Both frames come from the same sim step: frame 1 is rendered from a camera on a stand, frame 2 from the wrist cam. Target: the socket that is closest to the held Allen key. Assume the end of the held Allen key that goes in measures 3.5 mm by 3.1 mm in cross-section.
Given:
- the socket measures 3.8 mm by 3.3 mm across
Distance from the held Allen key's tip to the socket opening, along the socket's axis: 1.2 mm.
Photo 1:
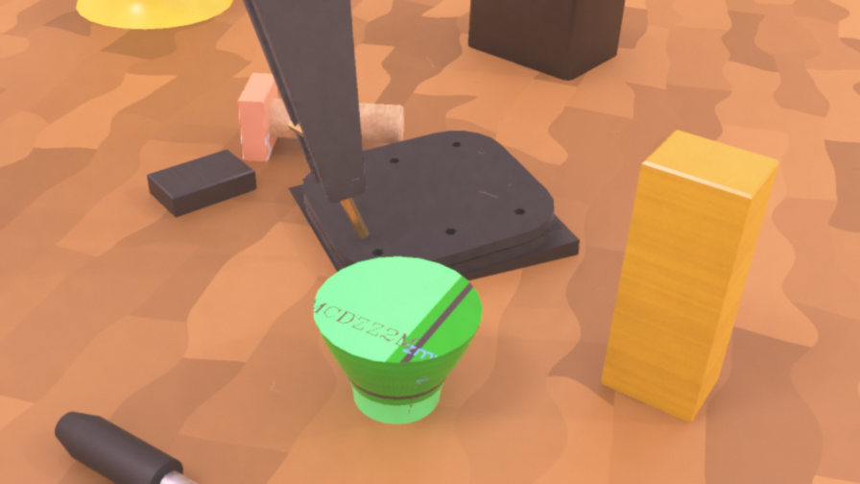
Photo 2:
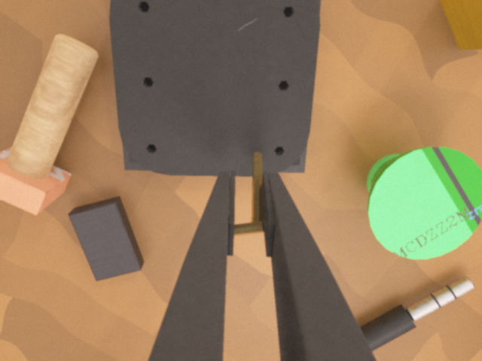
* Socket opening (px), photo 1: [378, 252]
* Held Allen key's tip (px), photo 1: [364, 235]
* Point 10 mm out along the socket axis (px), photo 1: [375, 224]
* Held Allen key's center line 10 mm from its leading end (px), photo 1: [351, 211]
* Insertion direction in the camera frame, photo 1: [0.04, 0.81, 0.59]
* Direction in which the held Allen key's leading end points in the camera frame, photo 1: [0.32, 0.73, 0.60]
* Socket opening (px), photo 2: [279, 151]
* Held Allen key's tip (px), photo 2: [257, 155]
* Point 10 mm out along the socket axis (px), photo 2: [282, 159]
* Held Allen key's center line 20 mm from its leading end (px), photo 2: [257, 189]
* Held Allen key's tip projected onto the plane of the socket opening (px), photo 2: [257, 154]
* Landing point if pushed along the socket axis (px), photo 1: [364, 239]
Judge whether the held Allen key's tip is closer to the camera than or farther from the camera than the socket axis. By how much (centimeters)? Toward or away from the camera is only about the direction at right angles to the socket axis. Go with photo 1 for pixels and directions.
0.74 cm farther
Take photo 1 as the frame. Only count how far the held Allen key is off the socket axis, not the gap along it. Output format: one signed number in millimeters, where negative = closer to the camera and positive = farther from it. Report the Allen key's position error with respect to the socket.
7.4
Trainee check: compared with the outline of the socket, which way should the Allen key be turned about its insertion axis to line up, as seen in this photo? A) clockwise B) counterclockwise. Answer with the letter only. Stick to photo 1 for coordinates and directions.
A
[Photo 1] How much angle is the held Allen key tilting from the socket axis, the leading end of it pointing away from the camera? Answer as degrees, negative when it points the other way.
1
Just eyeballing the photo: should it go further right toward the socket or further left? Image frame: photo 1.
It should go further right.
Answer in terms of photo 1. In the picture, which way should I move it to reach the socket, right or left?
right
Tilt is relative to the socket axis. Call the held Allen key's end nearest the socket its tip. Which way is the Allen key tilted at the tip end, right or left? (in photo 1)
Right
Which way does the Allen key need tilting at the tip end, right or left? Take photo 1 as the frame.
Left
